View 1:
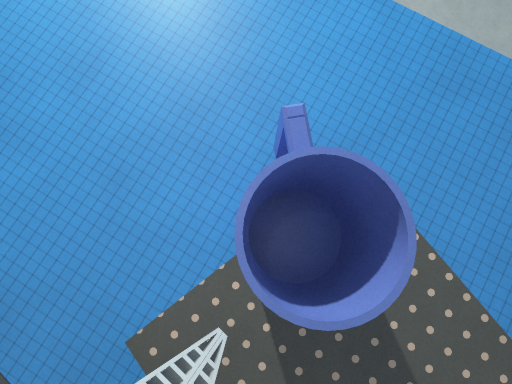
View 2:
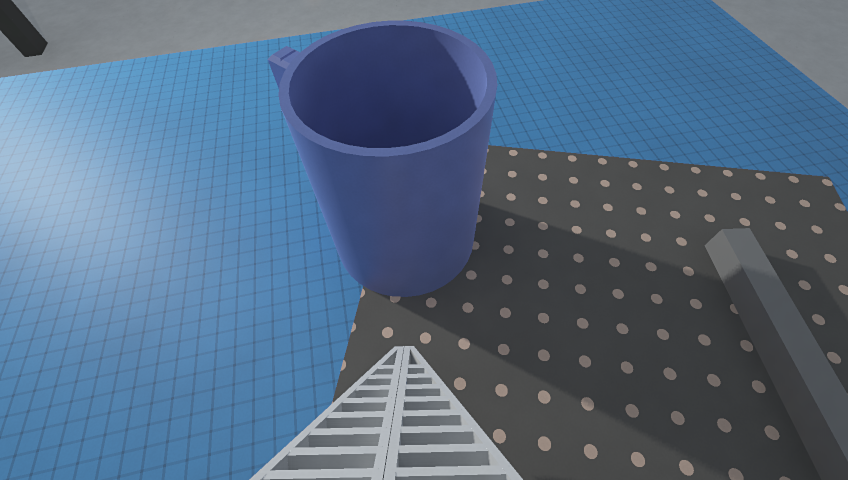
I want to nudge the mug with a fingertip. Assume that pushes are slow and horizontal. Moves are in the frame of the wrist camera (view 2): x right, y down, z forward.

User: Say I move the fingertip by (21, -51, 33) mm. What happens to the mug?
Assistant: It slides, and turns counterclockwise by about 20° (seen from above).

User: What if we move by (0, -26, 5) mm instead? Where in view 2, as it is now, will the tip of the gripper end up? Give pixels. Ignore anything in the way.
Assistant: (405, 289)
